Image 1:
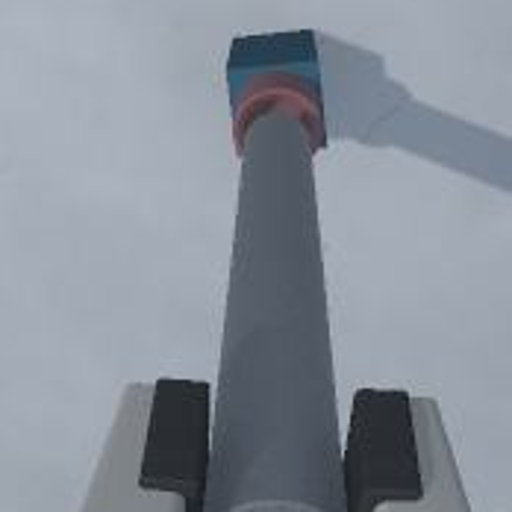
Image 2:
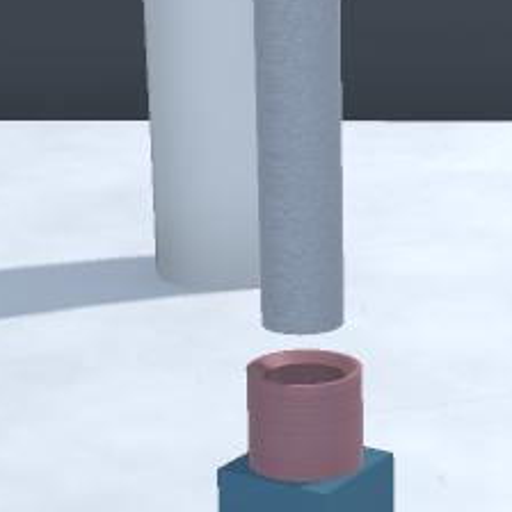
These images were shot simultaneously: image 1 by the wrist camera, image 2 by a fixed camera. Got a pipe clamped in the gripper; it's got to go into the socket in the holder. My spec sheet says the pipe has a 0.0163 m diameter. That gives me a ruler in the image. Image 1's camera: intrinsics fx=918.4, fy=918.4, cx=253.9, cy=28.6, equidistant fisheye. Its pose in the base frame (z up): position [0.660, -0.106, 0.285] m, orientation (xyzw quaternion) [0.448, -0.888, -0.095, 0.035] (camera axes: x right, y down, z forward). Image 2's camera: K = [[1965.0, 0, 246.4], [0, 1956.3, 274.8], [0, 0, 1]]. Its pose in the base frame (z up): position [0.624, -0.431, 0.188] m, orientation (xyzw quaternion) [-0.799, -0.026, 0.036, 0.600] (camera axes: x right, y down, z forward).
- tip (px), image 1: [277, 144]
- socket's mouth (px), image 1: [277, 131]
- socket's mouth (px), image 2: [304, 367]
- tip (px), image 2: [302, 322]
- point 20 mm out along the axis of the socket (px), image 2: [302, 270]
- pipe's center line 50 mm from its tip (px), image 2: [297, 71]
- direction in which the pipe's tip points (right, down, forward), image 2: [0.03, 0.96, 0.28]
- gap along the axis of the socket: 9.4 mm
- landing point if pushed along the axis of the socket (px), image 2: [303, 367]
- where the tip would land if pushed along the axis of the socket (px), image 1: [277, 132]
